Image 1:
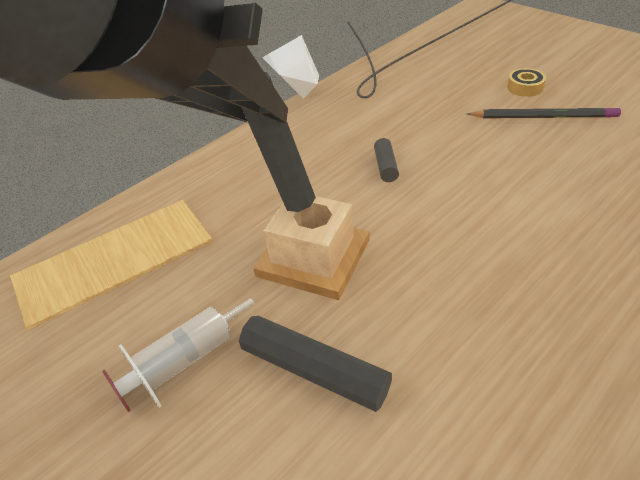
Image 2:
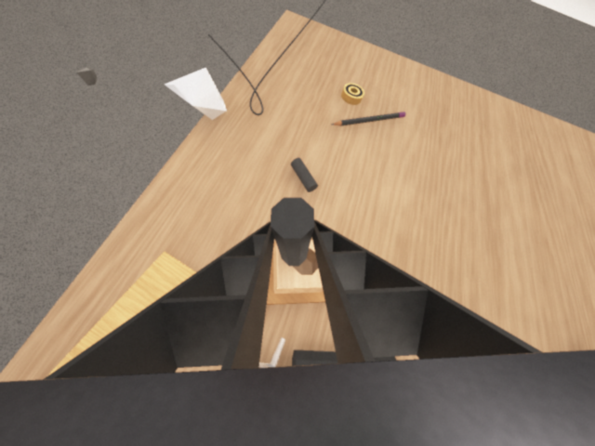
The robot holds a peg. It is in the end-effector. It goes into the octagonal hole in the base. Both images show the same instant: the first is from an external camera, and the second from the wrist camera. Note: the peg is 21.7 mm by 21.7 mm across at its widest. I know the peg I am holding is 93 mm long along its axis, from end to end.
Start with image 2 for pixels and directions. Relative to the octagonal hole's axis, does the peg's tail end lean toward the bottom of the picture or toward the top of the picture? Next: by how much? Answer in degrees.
6 deg down
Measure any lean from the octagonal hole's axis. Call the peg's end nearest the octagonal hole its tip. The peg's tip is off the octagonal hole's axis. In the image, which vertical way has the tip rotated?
Up
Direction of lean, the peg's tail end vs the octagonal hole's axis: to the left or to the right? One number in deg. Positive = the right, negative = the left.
-10
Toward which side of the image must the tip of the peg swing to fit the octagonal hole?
Left
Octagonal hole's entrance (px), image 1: (312, 215)
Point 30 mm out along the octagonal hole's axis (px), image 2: (313, 251)
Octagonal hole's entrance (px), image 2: (306, 261)
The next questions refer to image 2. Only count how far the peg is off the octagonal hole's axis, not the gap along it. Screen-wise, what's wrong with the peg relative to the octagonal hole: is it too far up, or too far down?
It's too far up on the screen.
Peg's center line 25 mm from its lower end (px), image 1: (288, 173)
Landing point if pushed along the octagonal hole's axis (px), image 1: (300, 207)
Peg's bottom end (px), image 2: (293, 253)
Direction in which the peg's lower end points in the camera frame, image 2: [-0.01, 0.32, 0.95]
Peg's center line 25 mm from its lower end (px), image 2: (293, 247)
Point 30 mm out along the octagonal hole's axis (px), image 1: (308, 181)
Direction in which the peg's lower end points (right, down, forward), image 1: [0.27, 0.67, 0.69]
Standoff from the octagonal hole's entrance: 0.0061 m
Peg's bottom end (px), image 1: (299, 200)
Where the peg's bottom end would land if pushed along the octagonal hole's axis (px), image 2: (292, 255)
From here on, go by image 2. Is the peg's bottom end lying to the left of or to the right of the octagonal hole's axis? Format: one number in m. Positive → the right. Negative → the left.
-0.0120
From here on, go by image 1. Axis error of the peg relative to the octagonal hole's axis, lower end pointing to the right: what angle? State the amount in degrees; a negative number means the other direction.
11
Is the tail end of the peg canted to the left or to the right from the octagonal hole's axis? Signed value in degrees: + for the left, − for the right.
11
